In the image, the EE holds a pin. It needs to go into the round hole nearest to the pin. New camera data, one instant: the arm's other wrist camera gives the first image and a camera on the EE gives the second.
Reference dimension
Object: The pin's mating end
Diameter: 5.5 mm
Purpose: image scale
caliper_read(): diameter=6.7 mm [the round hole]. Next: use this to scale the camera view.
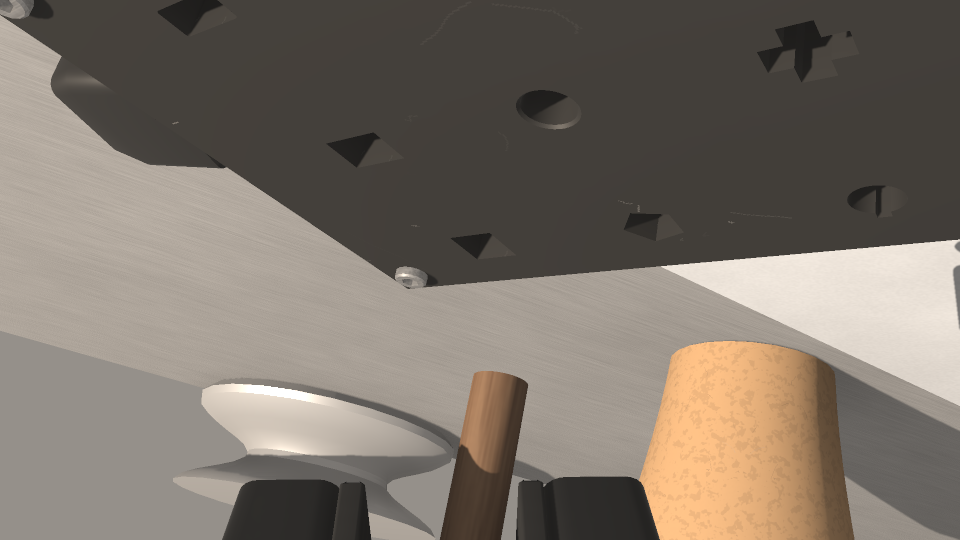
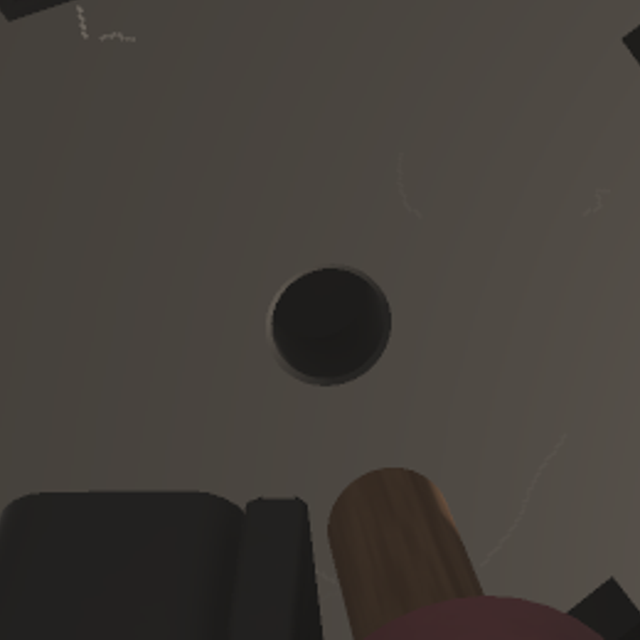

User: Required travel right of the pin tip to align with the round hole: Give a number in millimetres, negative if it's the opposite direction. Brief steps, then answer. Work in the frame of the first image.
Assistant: Tip at (500, 380), round hole at (548, 110)
Gap along the axis ≈ 32.0 mm
Pushed straight in, it lands at (553, 111)
Its miss has a component of 5.0 px right
Scale that way ≈ 8.87 px/mm
Offset = 5.0 / 8.87 = 0.6 mm
So: -0.6
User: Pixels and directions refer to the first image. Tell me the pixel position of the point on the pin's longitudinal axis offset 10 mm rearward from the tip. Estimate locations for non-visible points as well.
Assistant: (481, 481)
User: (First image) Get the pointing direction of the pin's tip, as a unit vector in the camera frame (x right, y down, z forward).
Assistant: [0.19, -0.90, 0.39]
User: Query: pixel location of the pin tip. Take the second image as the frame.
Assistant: (389, 526)
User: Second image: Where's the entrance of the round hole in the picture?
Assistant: (328, 325)
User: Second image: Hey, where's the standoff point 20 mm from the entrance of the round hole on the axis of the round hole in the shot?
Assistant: (369, 437)
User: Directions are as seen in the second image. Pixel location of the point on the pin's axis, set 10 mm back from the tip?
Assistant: (420, 619)
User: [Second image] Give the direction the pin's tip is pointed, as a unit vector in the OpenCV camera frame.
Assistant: [-0.22, -0.12, 0.97]
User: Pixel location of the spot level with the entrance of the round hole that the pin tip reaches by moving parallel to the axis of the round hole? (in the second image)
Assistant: (319, 324)
